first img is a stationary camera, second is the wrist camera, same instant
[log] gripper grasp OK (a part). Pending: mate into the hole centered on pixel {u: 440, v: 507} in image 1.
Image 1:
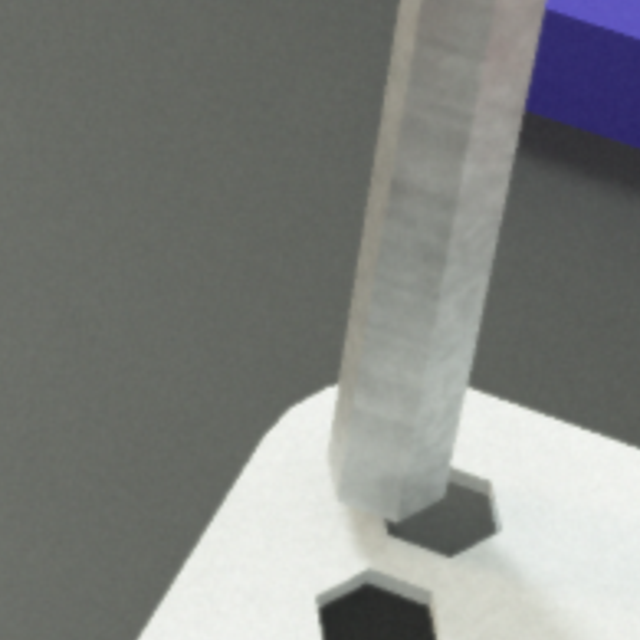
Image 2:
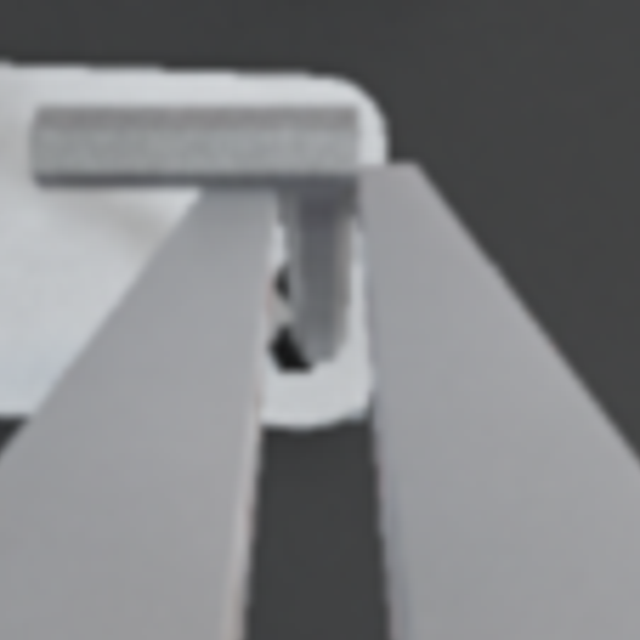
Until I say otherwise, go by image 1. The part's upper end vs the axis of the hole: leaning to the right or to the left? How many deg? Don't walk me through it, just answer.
1 deg right
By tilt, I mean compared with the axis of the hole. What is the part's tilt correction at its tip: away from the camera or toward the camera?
The tip needs 2° away from the camera.
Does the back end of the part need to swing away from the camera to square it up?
No
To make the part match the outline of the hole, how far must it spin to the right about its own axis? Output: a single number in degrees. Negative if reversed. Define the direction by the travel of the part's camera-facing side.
-2
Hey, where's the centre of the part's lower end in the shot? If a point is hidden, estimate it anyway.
[384, 482]
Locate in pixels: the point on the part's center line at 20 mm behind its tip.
[422, 272]
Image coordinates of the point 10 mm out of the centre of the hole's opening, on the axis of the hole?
[457, 411]
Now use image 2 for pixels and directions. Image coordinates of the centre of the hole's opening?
[295, 349]
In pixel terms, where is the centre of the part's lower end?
[320, 338]
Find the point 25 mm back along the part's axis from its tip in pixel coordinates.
[319, 297]
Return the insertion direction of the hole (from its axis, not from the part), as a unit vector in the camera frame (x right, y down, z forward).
[-0.02, 0.46, 0.89]
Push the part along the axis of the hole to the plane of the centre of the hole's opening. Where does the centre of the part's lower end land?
[320, 342]
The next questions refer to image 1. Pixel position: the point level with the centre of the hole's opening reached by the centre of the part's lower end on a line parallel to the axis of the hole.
[381, 500]
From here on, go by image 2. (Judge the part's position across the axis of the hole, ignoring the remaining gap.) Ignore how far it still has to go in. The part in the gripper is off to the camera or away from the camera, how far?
Away from the camera, 1.1 mm.
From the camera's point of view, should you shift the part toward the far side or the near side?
The near side
